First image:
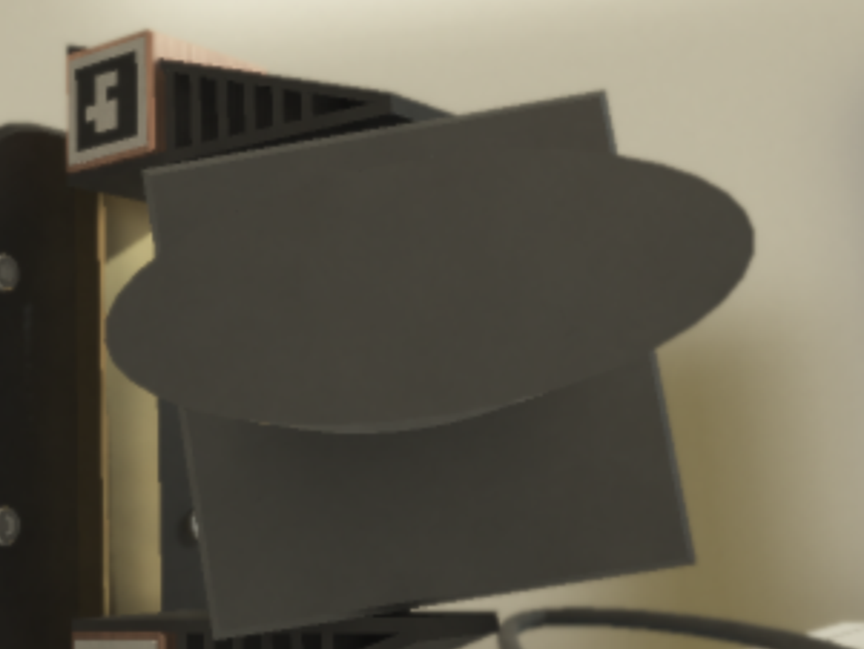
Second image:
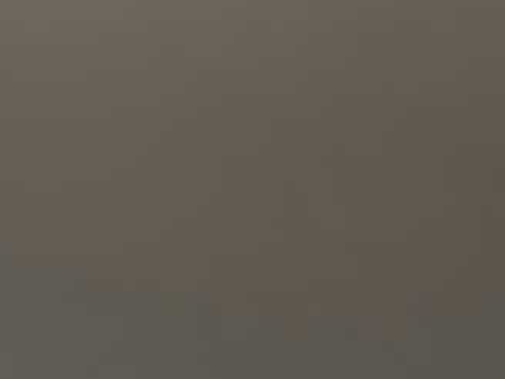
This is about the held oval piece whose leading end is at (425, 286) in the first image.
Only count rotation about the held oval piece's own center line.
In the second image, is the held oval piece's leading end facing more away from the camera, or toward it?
away
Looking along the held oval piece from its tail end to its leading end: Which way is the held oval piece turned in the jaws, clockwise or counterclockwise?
clockwise
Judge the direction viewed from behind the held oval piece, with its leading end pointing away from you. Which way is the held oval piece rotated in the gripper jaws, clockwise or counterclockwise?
clockwise
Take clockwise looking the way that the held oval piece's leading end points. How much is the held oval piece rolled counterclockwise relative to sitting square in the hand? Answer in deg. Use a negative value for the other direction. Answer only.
-7
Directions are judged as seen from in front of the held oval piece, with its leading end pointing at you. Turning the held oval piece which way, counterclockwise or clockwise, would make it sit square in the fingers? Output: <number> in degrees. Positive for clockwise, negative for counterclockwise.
+7
